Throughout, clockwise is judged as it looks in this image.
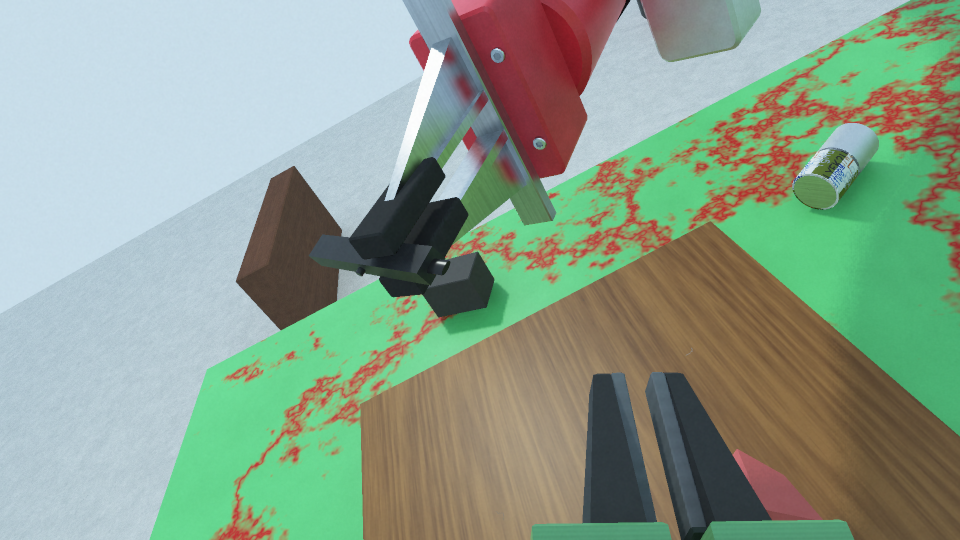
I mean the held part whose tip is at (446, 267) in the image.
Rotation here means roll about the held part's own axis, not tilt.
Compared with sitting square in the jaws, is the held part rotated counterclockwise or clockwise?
Counterclockwise
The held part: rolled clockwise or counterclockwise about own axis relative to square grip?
Counterclockwise
